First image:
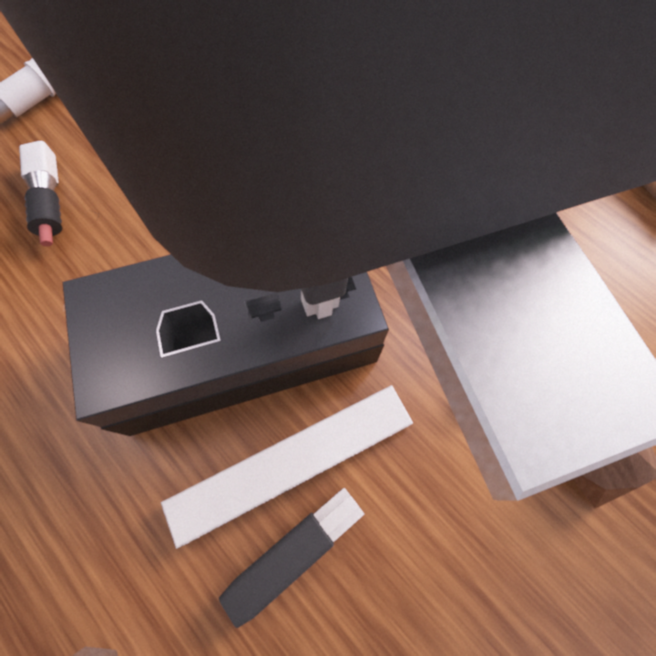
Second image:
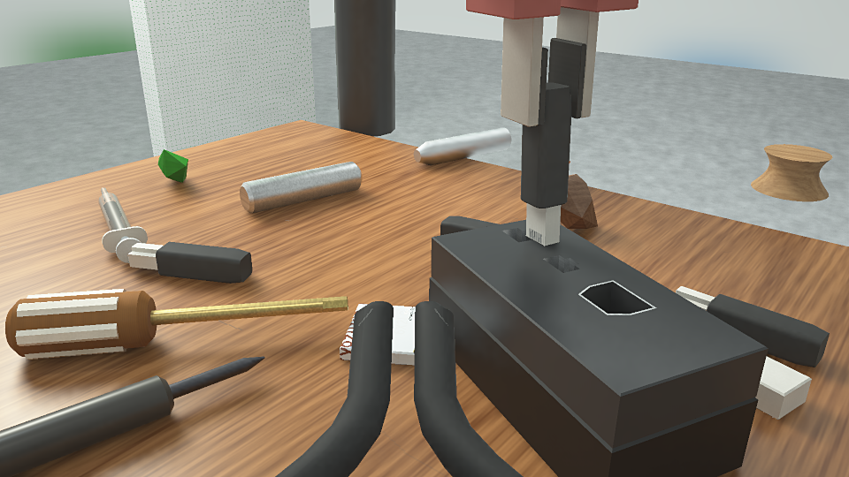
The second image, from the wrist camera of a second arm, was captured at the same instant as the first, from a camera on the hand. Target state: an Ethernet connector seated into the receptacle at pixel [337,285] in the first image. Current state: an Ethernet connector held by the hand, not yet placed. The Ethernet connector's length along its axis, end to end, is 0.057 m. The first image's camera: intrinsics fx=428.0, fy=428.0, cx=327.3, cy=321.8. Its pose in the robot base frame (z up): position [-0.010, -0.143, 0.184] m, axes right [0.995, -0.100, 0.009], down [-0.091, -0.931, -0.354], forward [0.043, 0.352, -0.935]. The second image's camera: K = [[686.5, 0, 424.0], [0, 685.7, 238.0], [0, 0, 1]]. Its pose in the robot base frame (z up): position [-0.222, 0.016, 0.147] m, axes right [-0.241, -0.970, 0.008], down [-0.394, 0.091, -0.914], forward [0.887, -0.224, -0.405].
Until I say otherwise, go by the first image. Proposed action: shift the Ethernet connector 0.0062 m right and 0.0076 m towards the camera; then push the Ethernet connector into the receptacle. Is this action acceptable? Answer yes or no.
No. That move goes the wrong way. Tilt the Ethernet connector's upper end 2° towards the camera, pivoting on its leading end. Roll it 2° clockwise, as seen from its upper end. Shift the Ethernet connector 0.0062 m right and 0.0076 m away from the camera. Then slide it straight in.
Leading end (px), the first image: [319, 303]
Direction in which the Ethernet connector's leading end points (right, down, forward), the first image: [-0.04, 0.39, 0.92]
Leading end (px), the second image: [542, 239]
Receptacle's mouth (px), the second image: [518, 234]
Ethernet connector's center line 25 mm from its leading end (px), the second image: [544, 175]
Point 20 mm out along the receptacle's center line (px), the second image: [521, 185]
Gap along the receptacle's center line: 0.0005 m
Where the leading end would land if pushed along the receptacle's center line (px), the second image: [542, 240]
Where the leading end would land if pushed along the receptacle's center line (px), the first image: [319, 304]
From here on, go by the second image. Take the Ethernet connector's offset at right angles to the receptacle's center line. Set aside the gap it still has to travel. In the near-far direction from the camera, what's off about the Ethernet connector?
It's too near the camera.
